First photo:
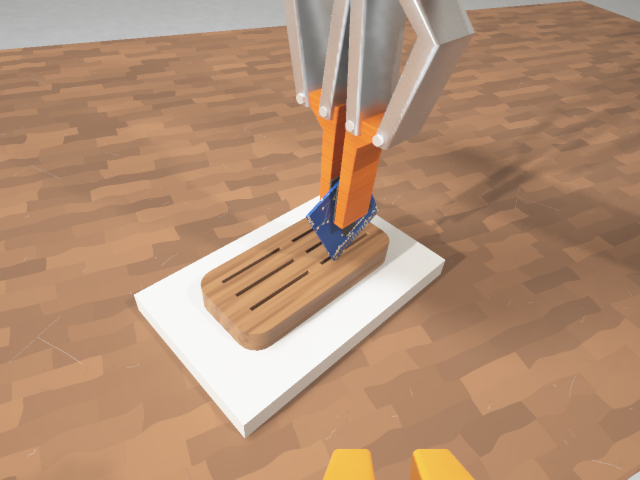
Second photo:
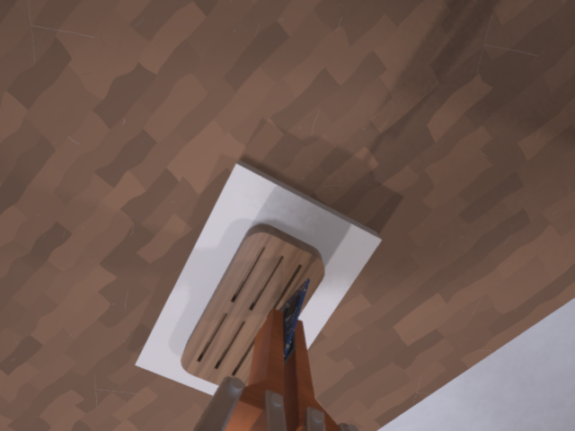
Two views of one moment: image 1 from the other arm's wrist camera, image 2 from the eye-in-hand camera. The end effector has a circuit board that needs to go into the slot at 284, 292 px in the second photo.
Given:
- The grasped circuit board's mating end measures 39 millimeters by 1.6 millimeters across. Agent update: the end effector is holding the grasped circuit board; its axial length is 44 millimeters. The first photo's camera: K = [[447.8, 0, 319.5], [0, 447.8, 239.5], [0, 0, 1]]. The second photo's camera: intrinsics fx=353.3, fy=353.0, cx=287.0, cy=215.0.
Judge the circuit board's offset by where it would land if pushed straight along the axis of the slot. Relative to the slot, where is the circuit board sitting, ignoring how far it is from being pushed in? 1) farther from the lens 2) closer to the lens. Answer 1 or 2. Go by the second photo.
2
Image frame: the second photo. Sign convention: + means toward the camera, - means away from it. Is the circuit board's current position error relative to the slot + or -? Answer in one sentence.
The error is +.
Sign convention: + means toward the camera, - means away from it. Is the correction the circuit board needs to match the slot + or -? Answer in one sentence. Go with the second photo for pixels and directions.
The correction is -.
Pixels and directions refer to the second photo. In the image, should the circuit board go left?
Yes
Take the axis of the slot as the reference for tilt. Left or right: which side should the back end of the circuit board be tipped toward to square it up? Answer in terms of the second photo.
Right
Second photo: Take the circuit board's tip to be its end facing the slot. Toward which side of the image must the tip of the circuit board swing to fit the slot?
Left
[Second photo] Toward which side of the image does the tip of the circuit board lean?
Right
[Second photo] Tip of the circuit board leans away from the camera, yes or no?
No
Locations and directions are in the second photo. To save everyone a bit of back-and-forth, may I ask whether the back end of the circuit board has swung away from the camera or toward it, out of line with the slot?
Away
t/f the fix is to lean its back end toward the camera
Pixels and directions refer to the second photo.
true
